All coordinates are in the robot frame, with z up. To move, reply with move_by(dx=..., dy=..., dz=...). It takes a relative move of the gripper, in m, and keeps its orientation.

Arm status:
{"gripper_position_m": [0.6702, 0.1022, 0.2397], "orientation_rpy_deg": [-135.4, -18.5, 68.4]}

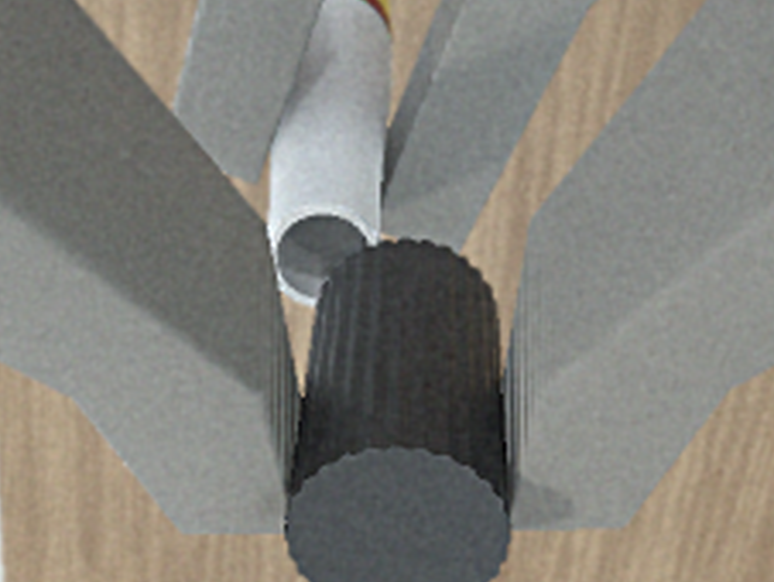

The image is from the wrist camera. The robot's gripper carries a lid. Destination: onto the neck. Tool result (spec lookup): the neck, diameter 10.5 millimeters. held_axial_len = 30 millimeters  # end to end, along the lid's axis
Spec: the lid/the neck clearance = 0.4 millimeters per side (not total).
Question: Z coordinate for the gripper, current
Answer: 0.2397 m
